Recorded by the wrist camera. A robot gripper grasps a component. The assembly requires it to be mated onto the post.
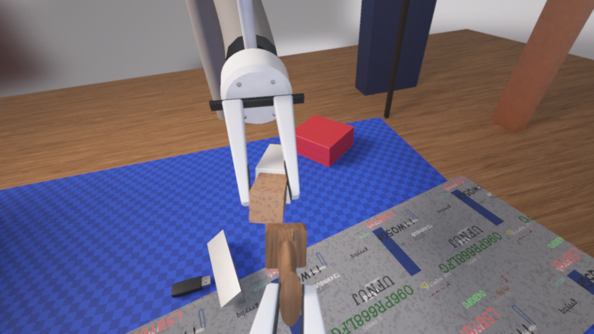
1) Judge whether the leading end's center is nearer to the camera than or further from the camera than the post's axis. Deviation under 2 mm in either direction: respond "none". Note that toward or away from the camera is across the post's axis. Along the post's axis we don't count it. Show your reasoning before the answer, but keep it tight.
Leading end at (285, 240), post at (266, 208)
Gap along the axis ≈ 3.1 mm
Pushed straight on, it lands at (285, 238)
Its miss has a component of 25.4 px further from the camera
Scale that way ≈ 1.18 px/mm
Offset = 25.4 / 1.18 = 21.5 mm
Final answer: Further
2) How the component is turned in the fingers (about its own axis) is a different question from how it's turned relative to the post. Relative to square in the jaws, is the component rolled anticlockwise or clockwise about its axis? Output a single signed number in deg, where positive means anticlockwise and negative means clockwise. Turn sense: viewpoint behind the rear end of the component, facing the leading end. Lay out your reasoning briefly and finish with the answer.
Across its leading end, its midline runs from (265, 241) to (304, 240)
Square in the fingers, that would run from (265, 241) to (304, 240)
So it's rolled about 0°
Final answer: 0
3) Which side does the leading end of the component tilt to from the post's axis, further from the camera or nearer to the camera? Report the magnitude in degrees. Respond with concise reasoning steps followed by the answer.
Leading end at (285, 240)
50 mm back along its center line: (289, 287)
If it were straight, that would be at (278, 294)
The difference has a component of 7.9 px nearer to the camera
At about 1.44 px/mm, that's 7.9 / 1.44 = 5.5 mm
Its rear end leans asin(5.5 / 50) = 6° that way, so its leading end points further from the camera
Final answer: Further, 6 deg
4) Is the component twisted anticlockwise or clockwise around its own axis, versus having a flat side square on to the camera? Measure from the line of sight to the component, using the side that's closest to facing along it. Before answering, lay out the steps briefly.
Across its leading end, its midline runs from (265, 241) to (304, 240)
Square to the camera, that would run from (265, 243) to (304, 238)
So it's rolled about 6° clockwise
Final answer: Clockwise
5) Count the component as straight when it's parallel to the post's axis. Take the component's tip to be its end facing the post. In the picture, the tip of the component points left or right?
left
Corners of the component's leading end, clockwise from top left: (265, 223), (305, 222), (303, 257), (265, 258)
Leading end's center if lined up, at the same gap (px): (265, 210)
